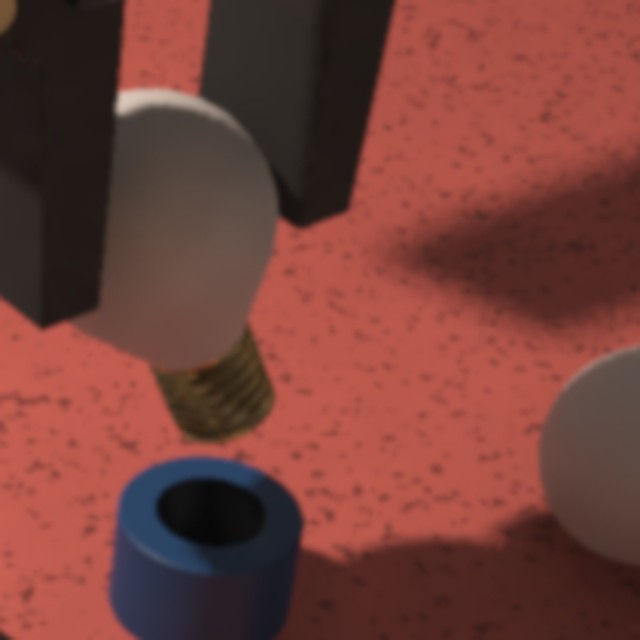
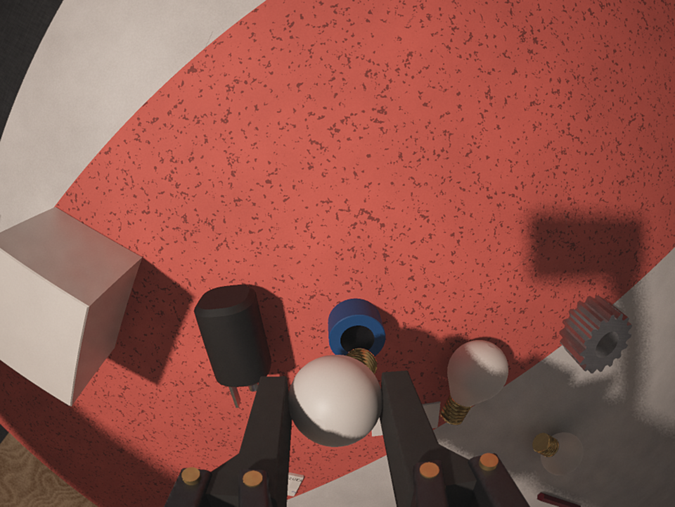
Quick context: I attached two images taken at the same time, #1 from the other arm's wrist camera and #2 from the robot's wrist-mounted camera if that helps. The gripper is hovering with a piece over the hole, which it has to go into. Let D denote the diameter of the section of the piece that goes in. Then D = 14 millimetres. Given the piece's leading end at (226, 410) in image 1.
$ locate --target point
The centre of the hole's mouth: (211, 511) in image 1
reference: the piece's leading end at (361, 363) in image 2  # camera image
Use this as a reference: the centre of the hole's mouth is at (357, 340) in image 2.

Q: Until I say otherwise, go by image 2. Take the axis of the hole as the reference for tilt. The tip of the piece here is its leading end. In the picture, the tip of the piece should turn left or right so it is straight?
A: left
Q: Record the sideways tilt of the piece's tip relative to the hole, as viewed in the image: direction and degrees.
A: Right, 19°
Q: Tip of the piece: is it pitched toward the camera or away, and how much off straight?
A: Away, 15°
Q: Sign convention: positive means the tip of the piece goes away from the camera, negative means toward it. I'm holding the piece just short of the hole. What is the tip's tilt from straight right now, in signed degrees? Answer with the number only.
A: 15
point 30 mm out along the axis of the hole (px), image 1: (237, 329)
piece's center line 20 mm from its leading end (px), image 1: (178, 296)
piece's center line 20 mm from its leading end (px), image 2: (346, 385)
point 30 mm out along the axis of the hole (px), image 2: (364, 382)
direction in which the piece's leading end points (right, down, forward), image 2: [0.32, -0.14, 0.94]
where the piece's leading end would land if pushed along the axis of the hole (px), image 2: (357, 340)
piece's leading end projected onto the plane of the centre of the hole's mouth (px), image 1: (211, 512)
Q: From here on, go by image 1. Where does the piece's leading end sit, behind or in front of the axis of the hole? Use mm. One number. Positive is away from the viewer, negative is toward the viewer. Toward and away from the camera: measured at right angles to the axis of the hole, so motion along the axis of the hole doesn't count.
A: -0.2
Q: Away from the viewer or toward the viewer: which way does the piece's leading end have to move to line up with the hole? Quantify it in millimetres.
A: away, 0.2 mm
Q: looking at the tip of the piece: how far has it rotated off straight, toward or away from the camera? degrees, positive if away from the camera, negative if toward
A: +7°
